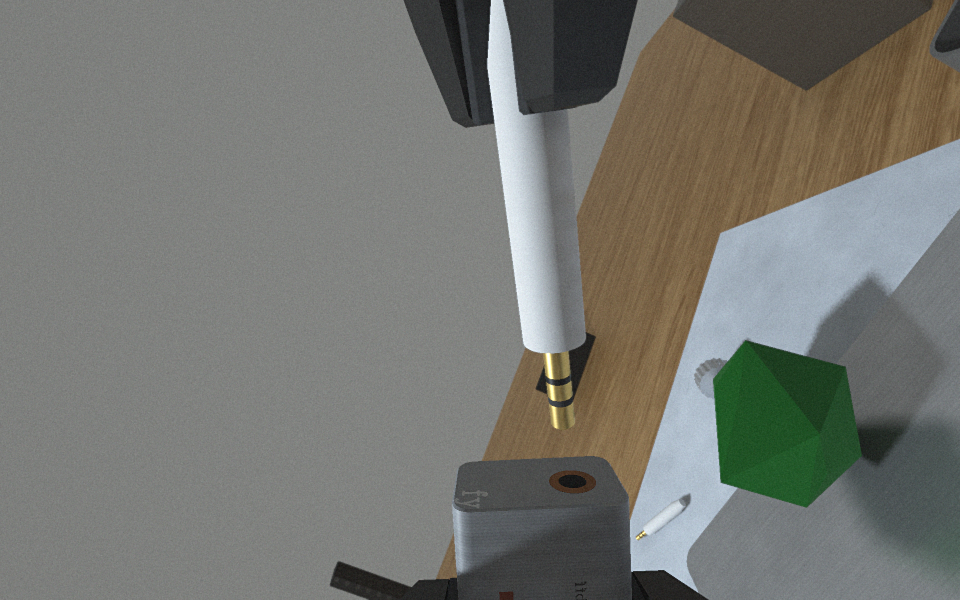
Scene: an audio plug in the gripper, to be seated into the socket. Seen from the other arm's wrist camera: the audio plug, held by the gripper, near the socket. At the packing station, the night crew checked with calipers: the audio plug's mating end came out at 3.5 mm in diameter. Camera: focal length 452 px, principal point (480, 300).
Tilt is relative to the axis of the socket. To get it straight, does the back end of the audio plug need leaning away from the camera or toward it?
Away from the camera
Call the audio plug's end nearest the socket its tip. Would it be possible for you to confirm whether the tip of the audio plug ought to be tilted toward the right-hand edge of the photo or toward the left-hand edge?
It ought to be tilted toward the left-hand edge.
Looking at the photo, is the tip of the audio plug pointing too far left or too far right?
It's pointing too far right.
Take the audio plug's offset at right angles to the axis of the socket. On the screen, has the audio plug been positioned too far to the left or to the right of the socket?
It has been positioned too far to the left.
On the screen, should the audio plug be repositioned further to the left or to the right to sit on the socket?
It should be repositioned further to the right.
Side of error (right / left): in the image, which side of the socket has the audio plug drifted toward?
Left
